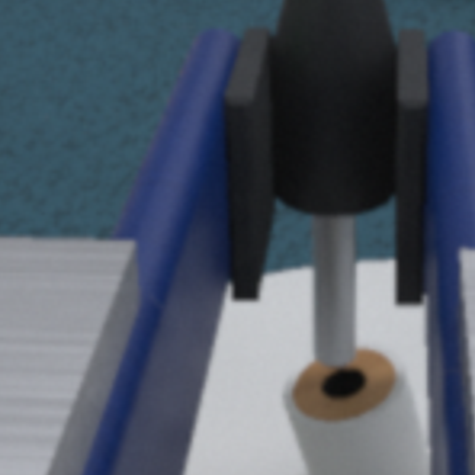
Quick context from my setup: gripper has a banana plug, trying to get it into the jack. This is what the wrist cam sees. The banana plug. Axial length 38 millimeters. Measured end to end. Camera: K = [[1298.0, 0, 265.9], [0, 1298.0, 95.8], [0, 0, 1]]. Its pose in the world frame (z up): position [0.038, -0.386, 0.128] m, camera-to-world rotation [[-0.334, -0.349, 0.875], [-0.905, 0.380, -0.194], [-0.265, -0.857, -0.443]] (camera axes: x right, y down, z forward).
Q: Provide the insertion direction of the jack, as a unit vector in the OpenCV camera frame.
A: [0.26, 0.86, 0.44]

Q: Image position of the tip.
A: (334, 359)

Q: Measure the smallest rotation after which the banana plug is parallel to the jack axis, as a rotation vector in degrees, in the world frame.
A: [-15, 1, 0]

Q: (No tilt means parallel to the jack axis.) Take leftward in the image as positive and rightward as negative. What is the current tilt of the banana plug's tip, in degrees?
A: 14°

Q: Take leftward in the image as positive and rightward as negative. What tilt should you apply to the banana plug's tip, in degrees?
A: -14°

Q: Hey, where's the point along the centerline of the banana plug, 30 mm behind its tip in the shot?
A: (333, 62)

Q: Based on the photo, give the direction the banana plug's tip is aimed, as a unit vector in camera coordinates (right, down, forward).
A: [0.02, 0.92, 0.39]

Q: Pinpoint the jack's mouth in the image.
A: (343, 383)

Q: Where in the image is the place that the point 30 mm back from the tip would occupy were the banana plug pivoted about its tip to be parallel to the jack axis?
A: (248, 84)

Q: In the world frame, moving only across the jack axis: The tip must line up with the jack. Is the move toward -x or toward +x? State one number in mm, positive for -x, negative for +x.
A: -0.5

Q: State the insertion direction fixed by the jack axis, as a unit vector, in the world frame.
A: [0.00, 0.00, -1.00]

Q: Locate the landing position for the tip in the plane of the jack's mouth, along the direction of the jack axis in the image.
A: (343, 387)

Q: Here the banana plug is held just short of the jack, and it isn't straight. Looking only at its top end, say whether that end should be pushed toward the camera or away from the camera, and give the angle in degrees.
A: Toward the camera, 2°

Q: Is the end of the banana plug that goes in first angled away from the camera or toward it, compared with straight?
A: toward

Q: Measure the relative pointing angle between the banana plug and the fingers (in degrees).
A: 90 degrees
